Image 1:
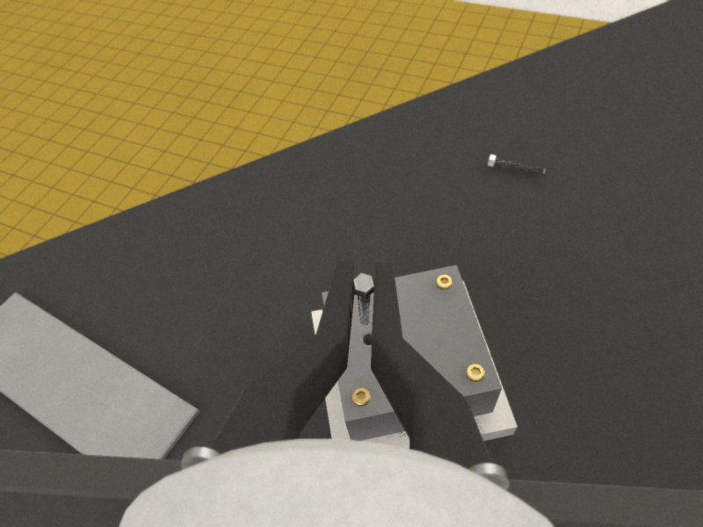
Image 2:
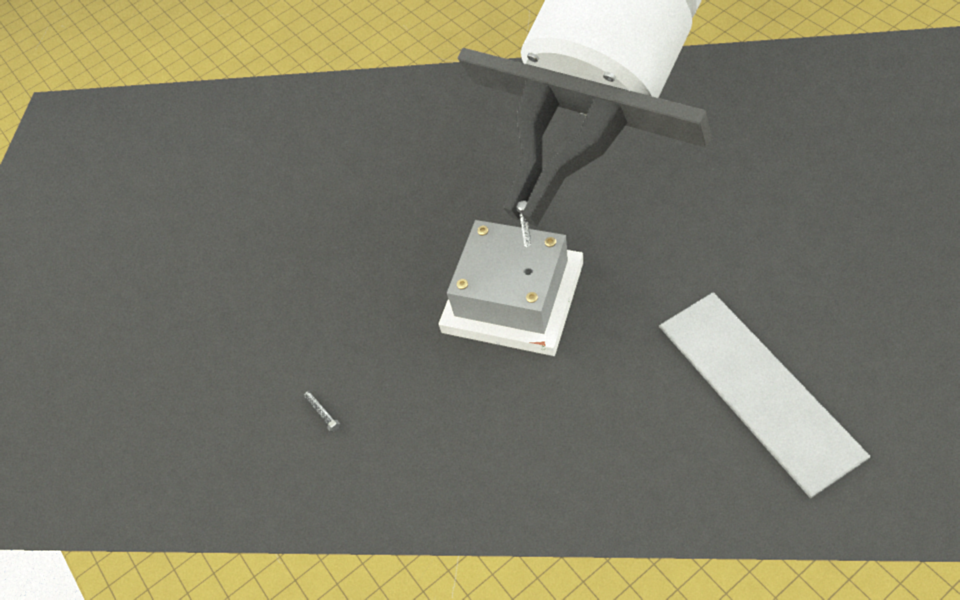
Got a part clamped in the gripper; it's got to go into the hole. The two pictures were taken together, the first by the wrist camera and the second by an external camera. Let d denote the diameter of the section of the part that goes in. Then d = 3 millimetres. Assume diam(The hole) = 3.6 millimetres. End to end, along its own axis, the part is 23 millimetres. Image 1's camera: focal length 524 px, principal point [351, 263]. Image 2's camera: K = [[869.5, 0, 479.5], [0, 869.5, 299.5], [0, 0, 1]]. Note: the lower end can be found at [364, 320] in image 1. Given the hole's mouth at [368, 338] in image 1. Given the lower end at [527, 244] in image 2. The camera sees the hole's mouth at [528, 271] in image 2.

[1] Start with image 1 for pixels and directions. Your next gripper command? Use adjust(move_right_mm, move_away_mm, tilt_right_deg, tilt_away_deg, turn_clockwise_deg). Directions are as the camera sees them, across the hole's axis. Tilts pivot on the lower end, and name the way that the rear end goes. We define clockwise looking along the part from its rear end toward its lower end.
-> adjust(0.4, 2.7, -2, 7, 0)
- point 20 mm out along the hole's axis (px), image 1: [363, 303]
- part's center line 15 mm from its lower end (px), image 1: [364, 296]
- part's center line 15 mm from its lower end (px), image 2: [524, 218]
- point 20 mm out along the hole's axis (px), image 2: [523, 243]
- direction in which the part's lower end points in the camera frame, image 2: [0.13, 0.65, 0.75]
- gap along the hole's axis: 16.1 mm
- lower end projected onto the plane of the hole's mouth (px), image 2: [531, 266]
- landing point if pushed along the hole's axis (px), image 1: [368, 347]
